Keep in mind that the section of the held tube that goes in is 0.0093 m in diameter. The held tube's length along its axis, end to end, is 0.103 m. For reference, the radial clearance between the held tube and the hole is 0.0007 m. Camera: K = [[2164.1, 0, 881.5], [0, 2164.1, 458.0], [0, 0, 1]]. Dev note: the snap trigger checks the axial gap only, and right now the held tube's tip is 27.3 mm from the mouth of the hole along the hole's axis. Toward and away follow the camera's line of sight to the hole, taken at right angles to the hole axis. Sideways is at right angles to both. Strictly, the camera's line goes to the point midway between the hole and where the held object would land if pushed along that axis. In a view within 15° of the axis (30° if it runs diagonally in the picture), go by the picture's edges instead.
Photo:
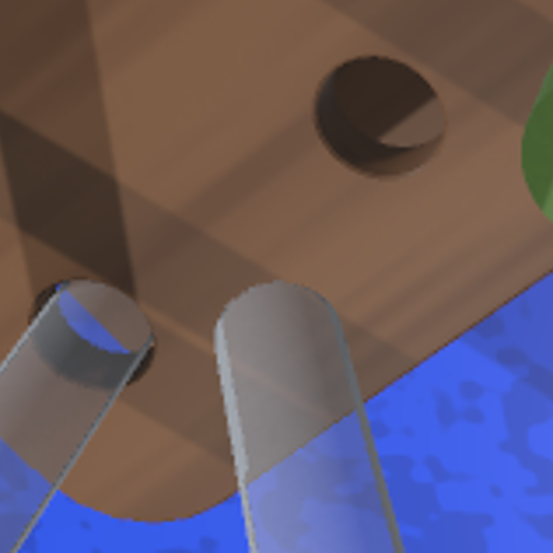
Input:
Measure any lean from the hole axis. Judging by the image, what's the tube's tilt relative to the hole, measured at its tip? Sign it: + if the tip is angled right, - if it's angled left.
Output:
-17°

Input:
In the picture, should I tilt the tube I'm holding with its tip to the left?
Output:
No

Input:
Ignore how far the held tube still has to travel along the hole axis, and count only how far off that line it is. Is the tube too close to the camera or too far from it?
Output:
Too far

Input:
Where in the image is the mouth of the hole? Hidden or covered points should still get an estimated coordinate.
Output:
(379, 118)

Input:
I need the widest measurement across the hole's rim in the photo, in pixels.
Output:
132 px

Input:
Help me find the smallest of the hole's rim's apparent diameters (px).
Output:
113 px

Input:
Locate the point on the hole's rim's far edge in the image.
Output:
(352, 167)

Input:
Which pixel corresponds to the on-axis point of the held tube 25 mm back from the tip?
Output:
(316, 505)

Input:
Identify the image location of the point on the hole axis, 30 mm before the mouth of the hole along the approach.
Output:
(291, 277)

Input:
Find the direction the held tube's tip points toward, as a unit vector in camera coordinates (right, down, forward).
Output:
[-0.33, -0.50, 0.80]

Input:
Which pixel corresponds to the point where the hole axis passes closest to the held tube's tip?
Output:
(300, 260)

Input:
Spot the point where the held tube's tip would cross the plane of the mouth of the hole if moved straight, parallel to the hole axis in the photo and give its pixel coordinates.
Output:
(358, 183)

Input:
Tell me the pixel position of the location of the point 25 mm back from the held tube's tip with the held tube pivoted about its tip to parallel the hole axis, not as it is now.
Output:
(180, 512)
